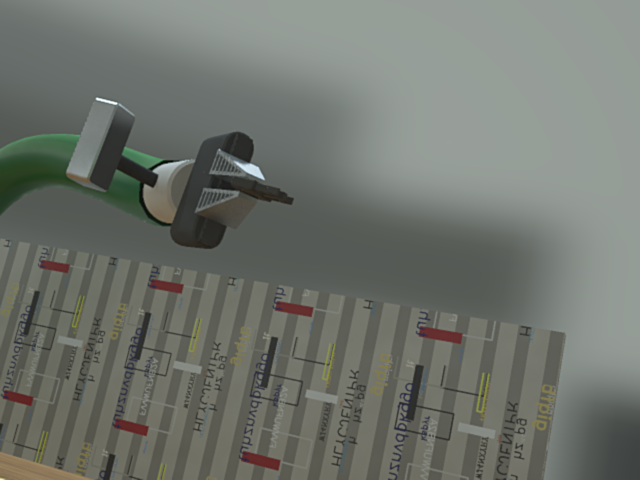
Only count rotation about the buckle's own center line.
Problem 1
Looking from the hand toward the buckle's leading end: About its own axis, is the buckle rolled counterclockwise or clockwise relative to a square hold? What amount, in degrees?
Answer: clockwise, 0.8°
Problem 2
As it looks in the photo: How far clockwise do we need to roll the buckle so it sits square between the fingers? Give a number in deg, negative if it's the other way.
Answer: 0.8
